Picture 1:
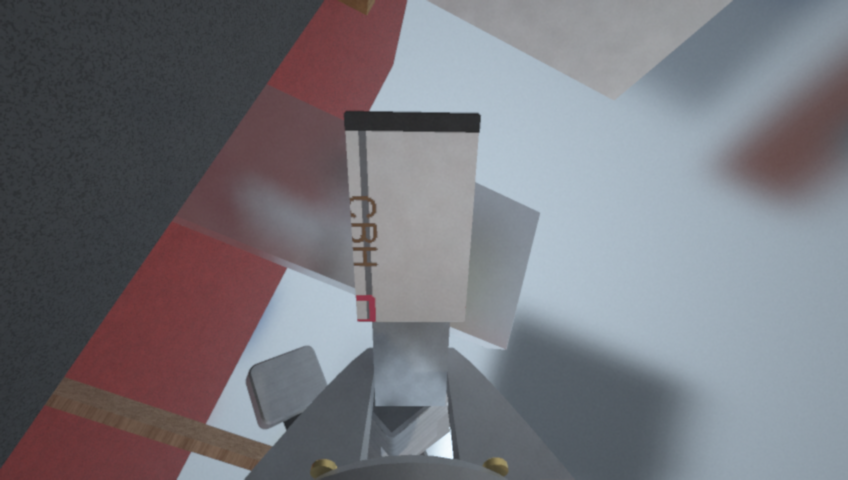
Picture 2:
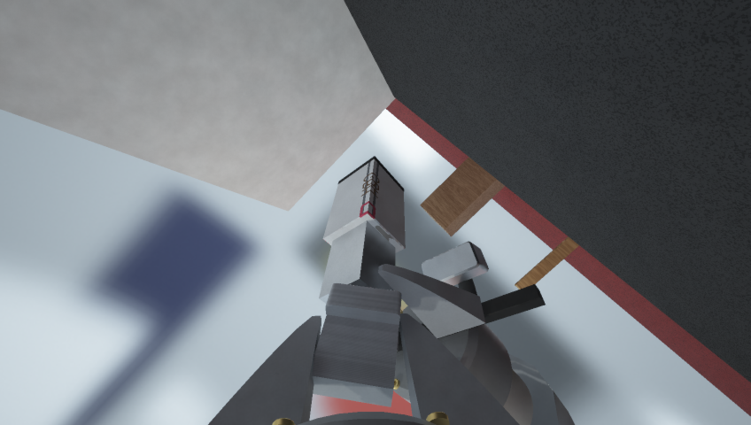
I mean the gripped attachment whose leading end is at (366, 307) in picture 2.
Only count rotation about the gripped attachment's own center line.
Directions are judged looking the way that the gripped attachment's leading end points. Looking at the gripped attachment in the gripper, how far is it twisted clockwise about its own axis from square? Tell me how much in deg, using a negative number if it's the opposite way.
0
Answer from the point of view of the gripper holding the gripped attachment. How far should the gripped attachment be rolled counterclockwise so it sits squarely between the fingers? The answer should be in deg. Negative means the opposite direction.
0
